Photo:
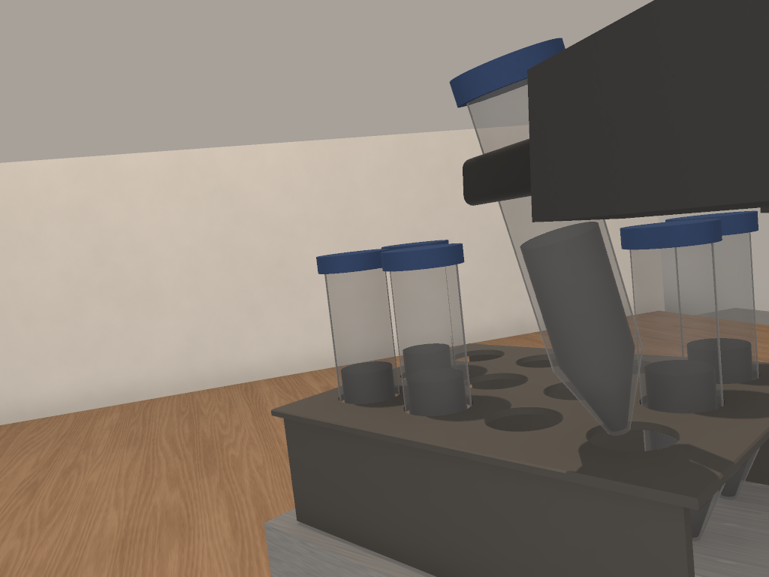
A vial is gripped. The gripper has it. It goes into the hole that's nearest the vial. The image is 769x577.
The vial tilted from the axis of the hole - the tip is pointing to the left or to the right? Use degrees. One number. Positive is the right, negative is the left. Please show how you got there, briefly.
Tip at (618, 430)
50 mm back along its center line: (553, 219)
If it were straight, that would be at (601, 206)
The difference has a component of 47.1 px to the left
At about 4.87 px/mm, that's 47.1 / 4.87 = 9.7 mm
Its top leans asin(9.7 / 50) = 11° that way, so its tip points to the right
Answer: 11
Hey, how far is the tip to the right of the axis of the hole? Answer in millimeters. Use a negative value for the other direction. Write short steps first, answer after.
Tip at (618, 430), hole at (631, 435)
Gap along the axis ≈ 3.1 mm
Pushed straight in, it lands at (619, 443)
Its miss has a component of 12.5 px to the left
Scale that way ≈ 4.66 px/mm
Offset = 12.5 / 4.66 = 2.7 mm
Answer: -2.7
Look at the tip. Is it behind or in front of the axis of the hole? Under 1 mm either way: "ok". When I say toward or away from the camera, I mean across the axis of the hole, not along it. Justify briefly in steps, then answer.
Tip at (618, 430), hole at (631, 435)
Gap along the axis ≈ 3.1 mm
Pushed straight in, it lands at (619, 443)
Its miss has a component of 8.2 px toward the viewer
Scale that way ≈ 1.52 px/mm
Offset = 8.2 / 1.52 = 5.4 mm
Answer: in front
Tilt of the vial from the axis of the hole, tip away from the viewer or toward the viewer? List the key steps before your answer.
If it were straight, the vial would be seen about 71° from end-on
It's seen about 64° from end-on
Its top leans 71 - 64 = 7° toward the viewer, so its tip points away from the viewer
Answer: away
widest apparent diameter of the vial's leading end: 23 px
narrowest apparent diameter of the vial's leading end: 10 px
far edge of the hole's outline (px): (630, 421)
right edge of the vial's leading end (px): (630, 428)
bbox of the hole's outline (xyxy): [585, 421, 680, 451]
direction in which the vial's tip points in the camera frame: [0.33, 0.93, 0.16]
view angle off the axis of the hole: 71°
